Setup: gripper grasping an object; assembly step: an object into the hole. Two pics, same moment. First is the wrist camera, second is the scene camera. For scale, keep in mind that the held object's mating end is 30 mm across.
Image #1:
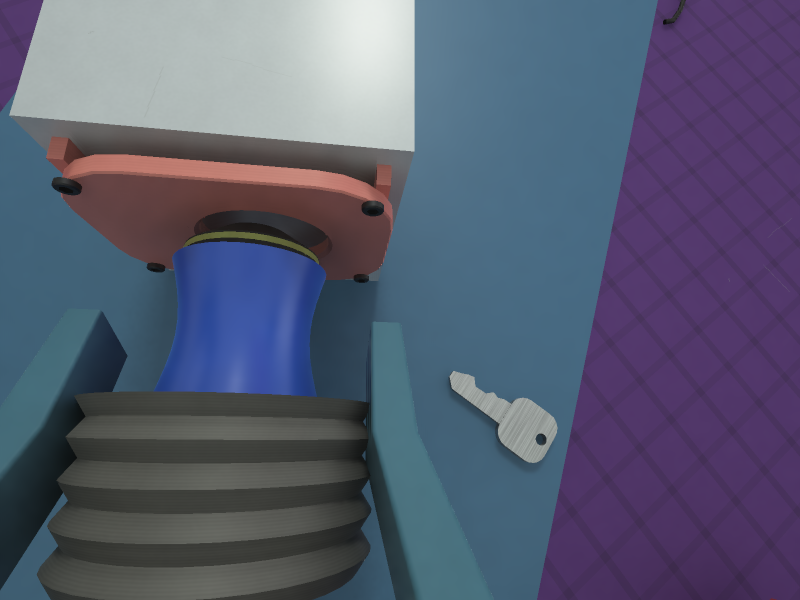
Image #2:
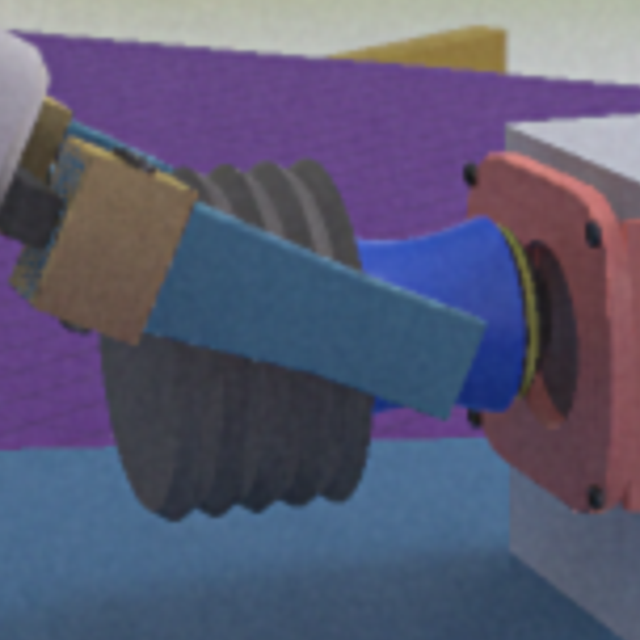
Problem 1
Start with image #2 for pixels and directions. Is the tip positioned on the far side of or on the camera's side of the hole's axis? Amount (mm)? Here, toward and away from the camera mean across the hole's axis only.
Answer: 0.5 mm to the far side
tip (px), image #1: [256, 236]
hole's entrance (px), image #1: [265, 241]
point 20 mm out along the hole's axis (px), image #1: [257, 320]
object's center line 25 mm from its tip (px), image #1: [245, 340]
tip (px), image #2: [536, 310]
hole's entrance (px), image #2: [543, 334]
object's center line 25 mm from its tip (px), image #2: [397, 323]
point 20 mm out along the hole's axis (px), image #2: [432, 345]
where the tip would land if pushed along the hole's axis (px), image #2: [539, 310]
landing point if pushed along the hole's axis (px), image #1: [256, 234]
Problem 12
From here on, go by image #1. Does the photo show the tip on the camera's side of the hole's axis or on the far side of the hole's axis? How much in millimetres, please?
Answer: 3.6 mm to the camera's side
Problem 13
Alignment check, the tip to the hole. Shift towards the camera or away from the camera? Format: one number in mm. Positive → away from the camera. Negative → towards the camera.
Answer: +3.6
